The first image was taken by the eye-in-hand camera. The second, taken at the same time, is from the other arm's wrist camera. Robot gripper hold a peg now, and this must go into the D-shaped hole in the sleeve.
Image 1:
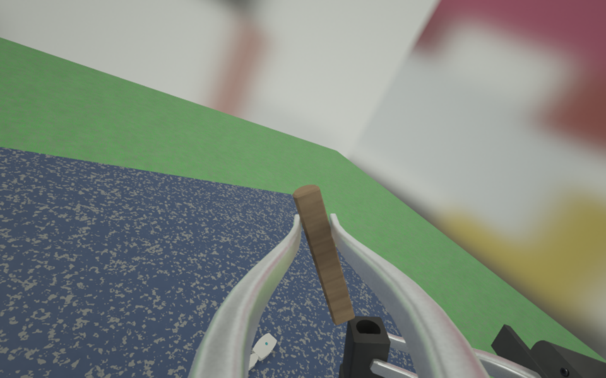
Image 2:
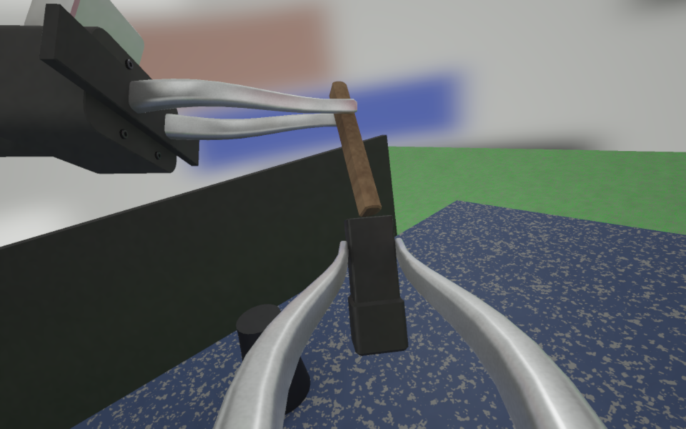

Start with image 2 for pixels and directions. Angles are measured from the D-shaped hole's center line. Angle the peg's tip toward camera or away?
away
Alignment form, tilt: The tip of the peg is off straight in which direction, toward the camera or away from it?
The tip is off straight by 18° toward the camera.
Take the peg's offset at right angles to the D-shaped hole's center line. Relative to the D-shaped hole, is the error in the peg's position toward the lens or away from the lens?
Away from the lens
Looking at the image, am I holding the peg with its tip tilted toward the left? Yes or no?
No
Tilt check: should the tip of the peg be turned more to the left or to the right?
left
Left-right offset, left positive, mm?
-1.5 mm
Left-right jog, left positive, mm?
1.5 mm
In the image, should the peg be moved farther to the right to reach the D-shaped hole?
No
